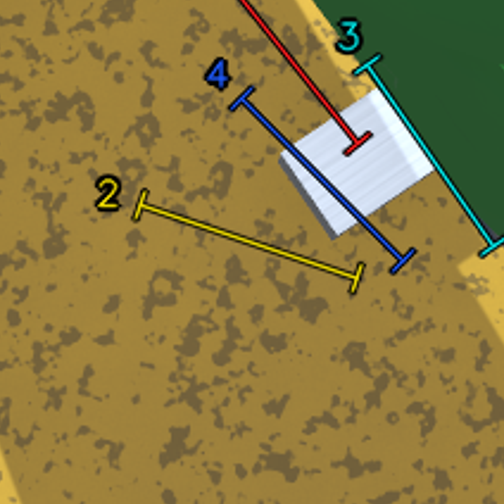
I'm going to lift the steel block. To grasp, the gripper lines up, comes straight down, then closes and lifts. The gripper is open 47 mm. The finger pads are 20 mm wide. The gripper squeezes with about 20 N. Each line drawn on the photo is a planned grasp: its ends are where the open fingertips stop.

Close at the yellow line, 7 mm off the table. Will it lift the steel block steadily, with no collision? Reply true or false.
false
